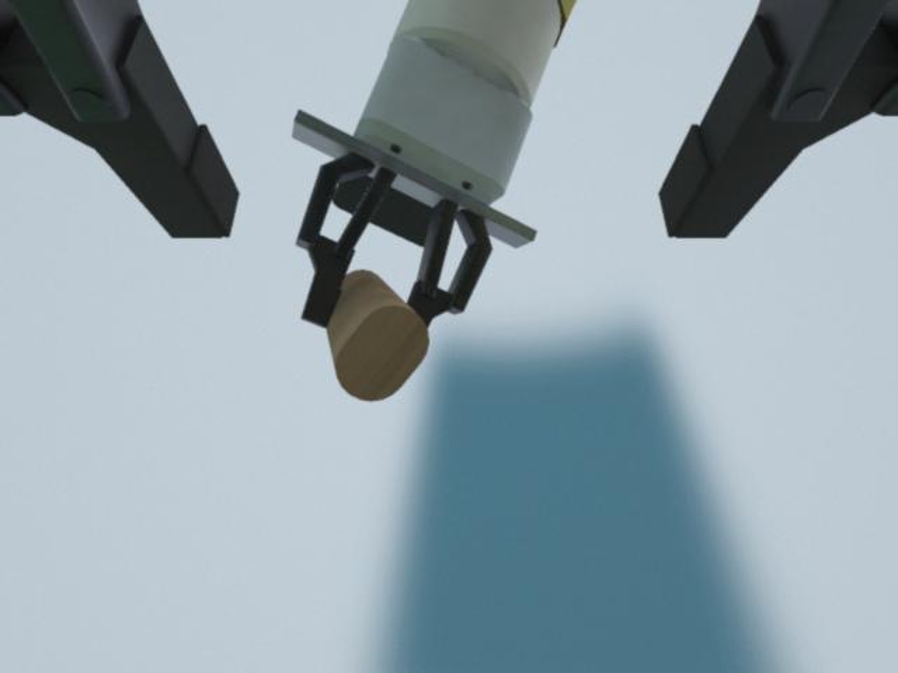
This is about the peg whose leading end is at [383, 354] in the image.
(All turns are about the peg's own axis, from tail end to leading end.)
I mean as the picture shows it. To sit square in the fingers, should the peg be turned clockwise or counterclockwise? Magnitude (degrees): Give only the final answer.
counterclockwise, 15°
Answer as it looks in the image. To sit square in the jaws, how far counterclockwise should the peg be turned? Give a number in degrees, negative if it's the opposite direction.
15
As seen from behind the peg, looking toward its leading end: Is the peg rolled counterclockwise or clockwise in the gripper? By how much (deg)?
counterclockwise, 15°
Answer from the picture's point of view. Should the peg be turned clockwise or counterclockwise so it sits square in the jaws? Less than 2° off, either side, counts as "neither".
counterclockwise
